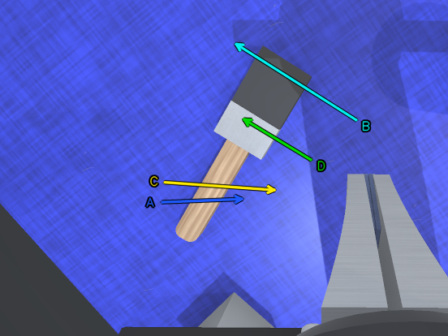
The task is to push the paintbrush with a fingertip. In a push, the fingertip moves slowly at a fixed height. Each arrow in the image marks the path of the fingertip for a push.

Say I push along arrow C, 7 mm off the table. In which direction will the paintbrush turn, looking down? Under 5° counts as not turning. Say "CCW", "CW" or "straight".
CCW

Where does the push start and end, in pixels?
From (164, 182) to (274, 190)
